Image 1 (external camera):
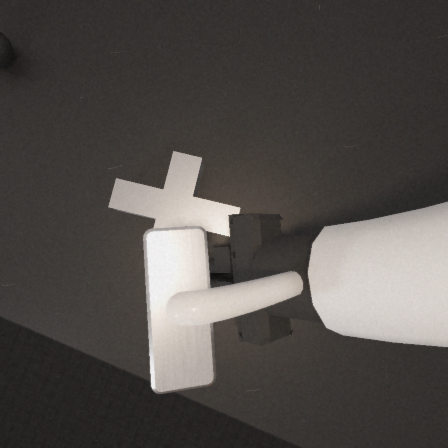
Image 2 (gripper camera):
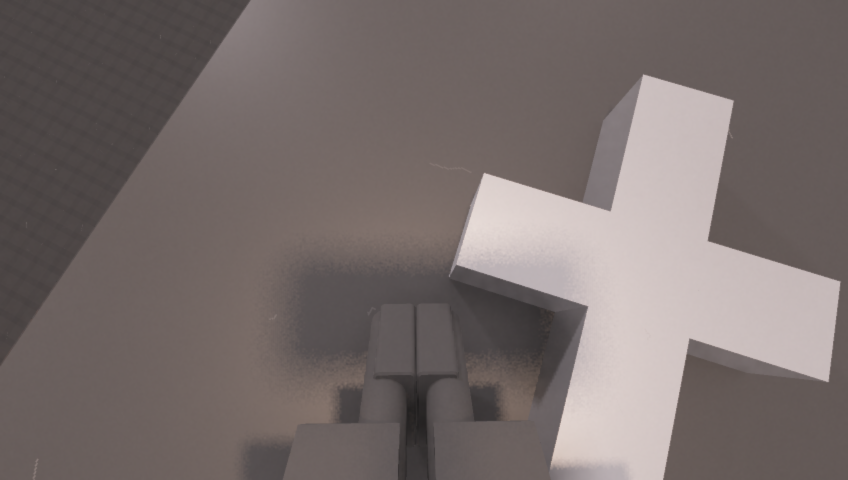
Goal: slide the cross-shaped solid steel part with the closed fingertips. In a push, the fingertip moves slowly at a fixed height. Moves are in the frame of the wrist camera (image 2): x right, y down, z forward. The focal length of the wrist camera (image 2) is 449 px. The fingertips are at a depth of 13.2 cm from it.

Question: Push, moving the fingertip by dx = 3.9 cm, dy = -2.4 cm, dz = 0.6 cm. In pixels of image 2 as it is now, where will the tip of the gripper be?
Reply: [543, 256]

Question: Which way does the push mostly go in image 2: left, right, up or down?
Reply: right

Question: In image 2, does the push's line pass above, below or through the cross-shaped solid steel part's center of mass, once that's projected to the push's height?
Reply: Above it

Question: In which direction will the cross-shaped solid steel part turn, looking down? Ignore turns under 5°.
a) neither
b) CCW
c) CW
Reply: c

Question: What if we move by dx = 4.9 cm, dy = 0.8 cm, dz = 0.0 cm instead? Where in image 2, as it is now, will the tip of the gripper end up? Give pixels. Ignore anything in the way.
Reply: [580, 364]
